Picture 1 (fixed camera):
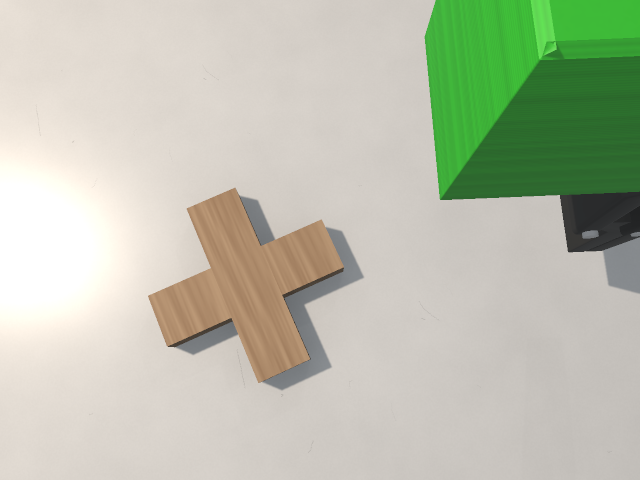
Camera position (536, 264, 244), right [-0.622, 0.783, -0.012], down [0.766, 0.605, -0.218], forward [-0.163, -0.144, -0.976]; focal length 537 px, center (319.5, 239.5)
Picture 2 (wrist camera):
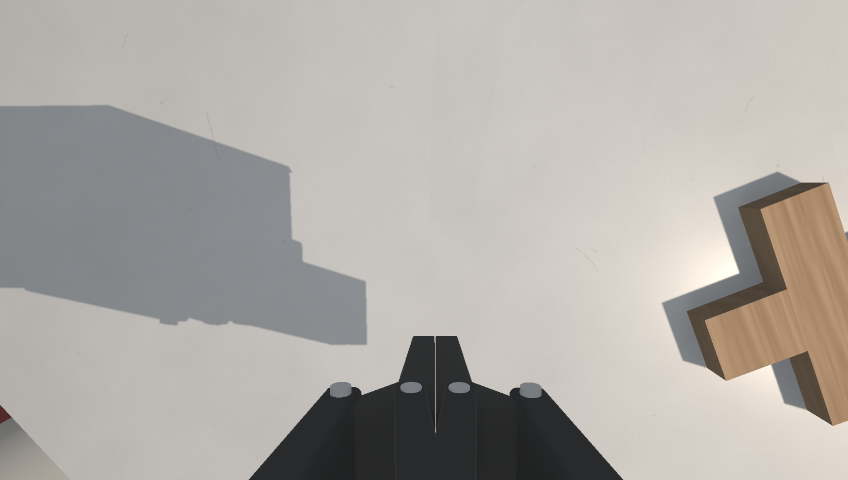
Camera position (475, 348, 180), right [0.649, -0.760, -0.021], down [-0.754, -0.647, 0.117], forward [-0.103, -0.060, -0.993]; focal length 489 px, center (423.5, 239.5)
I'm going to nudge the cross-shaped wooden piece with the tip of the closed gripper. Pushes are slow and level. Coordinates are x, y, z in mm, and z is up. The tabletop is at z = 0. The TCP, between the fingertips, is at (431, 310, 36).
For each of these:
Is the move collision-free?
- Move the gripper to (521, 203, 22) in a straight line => Yes.
